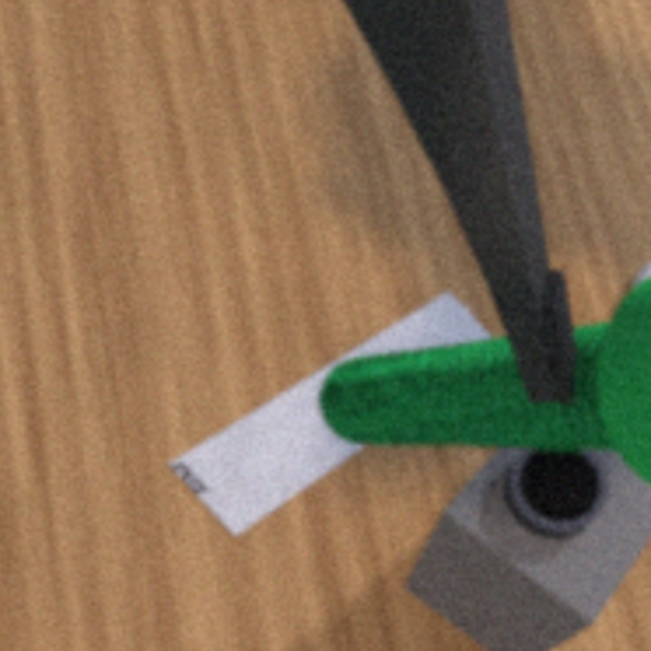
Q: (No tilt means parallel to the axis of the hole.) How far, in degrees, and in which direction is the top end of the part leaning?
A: 27.5° to the right
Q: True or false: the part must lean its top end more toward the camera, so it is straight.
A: False
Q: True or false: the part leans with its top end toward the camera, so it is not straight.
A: True
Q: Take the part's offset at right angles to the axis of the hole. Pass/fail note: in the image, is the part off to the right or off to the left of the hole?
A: Off to the left
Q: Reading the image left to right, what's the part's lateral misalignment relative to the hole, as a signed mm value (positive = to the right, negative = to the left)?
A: -49.6 mm
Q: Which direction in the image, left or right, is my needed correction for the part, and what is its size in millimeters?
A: Right, 49.6 mm
